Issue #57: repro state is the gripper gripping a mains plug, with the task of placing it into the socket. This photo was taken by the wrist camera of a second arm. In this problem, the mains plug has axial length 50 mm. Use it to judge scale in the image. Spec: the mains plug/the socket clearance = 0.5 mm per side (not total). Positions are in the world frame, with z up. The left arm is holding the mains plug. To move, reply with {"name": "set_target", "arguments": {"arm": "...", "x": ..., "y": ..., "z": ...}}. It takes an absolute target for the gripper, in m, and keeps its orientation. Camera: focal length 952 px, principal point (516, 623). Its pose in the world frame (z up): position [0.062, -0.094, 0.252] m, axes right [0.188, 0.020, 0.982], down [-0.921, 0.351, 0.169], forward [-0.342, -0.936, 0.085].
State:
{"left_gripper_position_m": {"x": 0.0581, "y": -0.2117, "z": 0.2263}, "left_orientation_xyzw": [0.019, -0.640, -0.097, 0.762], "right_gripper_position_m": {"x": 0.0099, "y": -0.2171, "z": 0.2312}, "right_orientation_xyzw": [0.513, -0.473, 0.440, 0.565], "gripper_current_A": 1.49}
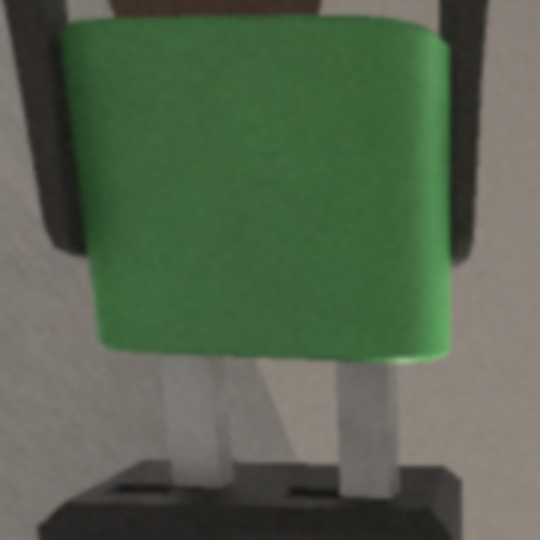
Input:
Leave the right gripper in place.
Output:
{"name": "set_target", "arguments": {"arm": "right", "x": 0.0099, "y": -0.2171, "z": 0.2312}}
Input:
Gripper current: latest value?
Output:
1.49 A
